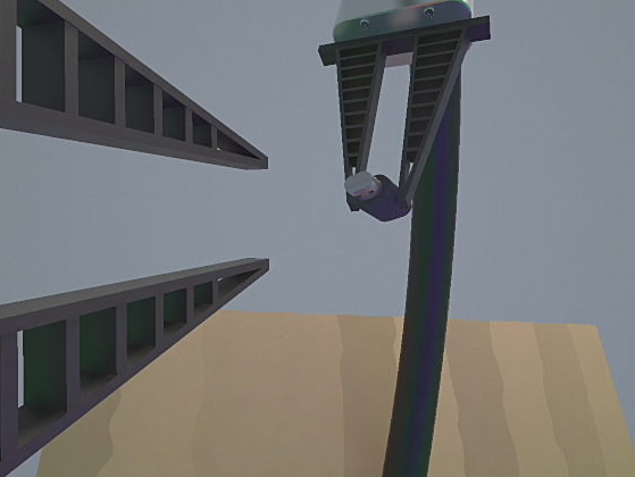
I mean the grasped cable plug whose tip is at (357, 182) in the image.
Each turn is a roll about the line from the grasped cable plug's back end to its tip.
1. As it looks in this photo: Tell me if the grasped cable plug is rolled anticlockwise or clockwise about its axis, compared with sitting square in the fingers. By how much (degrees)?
16° anticlockwise
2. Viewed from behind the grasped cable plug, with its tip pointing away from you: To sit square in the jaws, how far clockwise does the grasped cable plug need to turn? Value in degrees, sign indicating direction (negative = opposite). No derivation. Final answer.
-16
